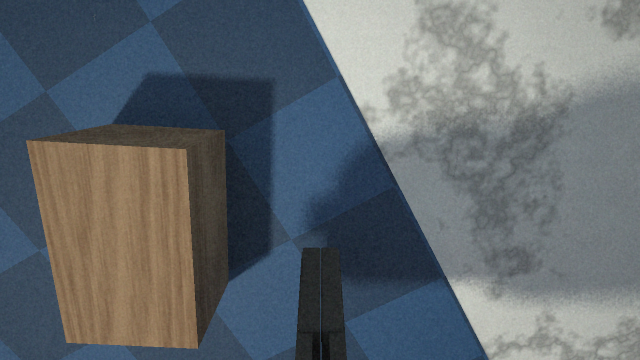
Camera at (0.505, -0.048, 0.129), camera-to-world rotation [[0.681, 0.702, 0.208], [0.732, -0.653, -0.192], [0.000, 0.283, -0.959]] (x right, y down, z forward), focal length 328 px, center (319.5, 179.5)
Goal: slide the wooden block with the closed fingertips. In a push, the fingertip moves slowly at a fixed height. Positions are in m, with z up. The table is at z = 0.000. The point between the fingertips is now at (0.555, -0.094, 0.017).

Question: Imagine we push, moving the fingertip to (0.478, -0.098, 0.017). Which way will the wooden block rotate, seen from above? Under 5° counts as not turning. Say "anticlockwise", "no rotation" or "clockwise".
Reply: anticlockwise

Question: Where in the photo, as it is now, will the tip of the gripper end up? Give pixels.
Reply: (157, 127)
